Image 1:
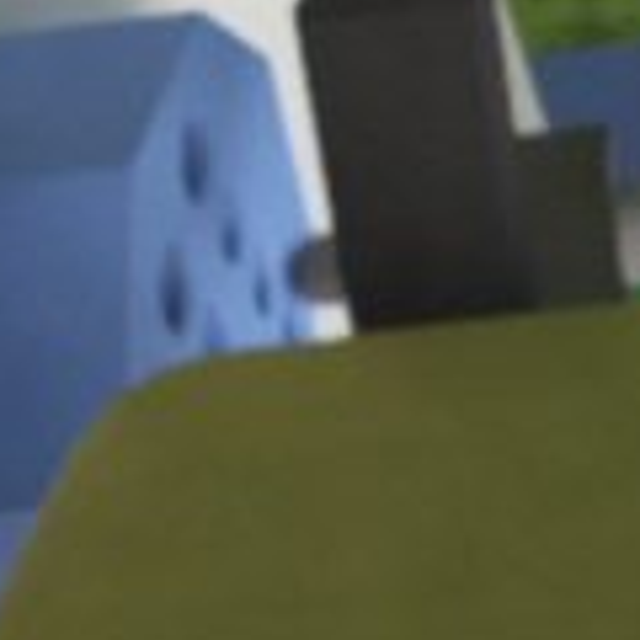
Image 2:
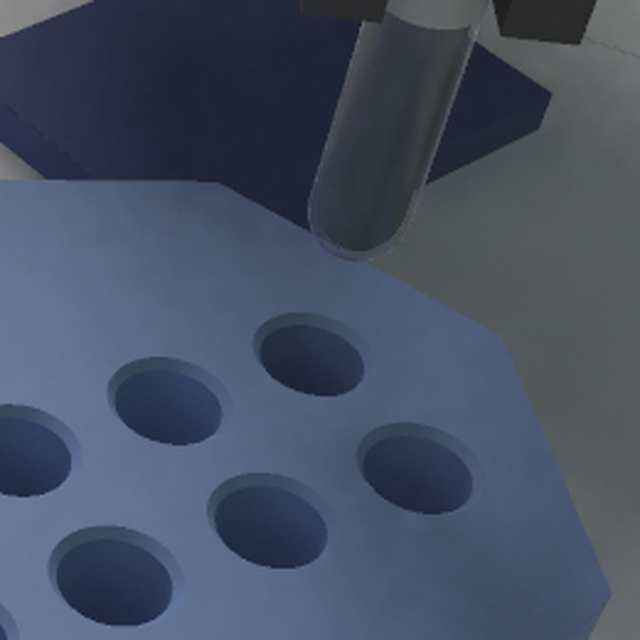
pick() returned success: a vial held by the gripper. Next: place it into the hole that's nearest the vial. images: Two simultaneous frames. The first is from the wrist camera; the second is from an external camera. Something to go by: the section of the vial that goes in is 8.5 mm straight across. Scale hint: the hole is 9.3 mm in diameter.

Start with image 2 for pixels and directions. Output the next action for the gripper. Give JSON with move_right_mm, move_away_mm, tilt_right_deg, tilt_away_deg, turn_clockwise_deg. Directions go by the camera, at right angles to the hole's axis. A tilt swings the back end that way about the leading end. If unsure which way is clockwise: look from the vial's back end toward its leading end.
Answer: {"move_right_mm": 0.1, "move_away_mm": -0.2, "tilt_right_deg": 0, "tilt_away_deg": 0, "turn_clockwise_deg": 0}
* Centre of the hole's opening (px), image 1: (178, 284)
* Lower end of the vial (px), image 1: (281, 273)
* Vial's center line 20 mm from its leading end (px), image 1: (461, 252)
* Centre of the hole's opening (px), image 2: (314, 353)
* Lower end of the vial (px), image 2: (347, 249)
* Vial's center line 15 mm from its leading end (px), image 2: (395, 100)
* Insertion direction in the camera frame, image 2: [-0.08, 0.66, 0.74]
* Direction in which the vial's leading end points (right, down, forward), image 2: [-0.08, 0.66, 0.74]
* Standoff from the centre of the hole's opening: 11.5 mm
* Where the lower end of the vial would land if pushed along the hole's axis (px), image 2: (313, 352)
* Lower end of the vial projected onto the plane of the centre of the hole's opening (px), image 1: (177, 286)
